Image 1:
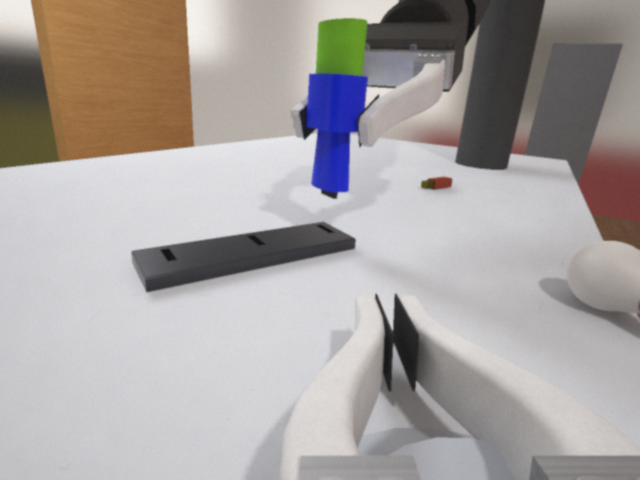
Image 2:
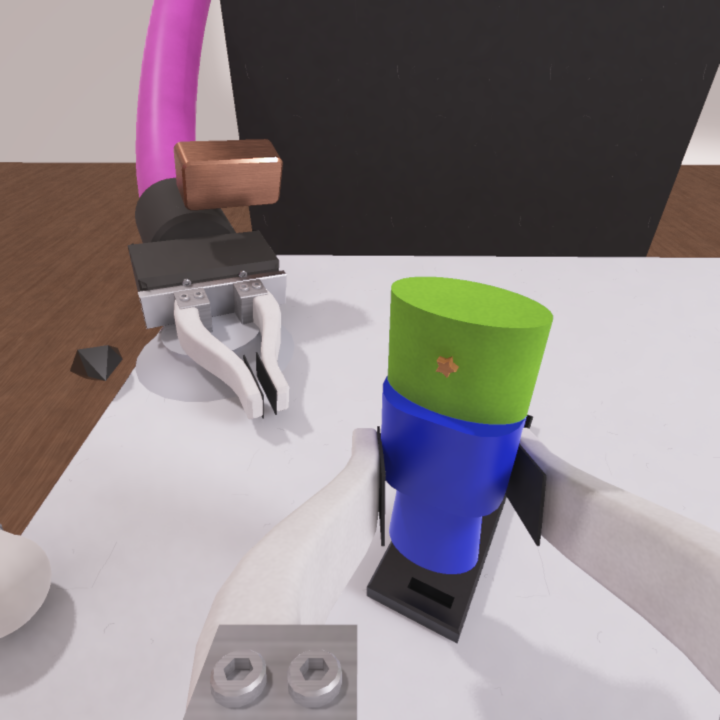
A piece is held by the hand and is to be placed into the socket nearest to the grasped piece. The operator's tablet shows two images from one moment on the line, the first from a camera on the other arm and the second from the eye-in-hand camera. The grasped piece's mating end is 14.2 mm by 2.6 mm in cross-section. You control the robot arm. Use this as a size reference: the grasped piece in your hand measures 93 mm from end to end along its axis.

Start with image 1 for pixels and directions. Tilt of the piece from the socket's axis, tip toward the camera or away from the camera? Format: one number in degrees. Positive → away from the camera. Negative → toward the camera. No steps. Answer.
0

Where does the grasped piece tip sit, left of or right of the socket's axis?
right

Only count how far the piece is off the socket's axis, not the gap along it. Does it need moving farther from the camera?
Yes.

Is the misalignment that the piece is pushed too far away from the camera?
No

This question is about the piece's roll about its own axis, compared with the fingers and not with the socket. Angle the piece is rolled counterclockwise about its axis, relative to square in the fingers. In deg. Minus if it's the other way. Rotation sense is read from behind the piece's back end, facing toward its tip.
-28
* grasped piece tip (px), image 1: (328, 196)
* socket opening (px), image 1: (325, 228)
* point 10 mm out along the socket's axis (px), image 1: (326, 213)
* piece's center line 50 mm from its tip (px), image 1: (335, 110)
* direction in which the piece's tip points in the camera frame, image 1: [-0.06, 0.93, 0.37]
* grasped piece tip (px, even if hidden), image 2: (430, 552)
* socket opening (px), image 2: (430, 592)
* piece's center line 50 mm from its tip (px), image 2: (446, 444)
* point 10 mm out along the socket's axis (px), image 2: (433, 577)
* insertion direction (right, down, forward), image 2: [0.00, 0.81, 0.59]
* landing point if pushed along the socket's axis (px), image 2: (425, 587)
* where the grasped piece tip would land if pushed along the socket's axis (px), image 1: (326, 230)

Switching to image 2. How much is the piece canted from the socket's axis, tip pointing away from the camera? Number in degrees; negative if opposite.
0
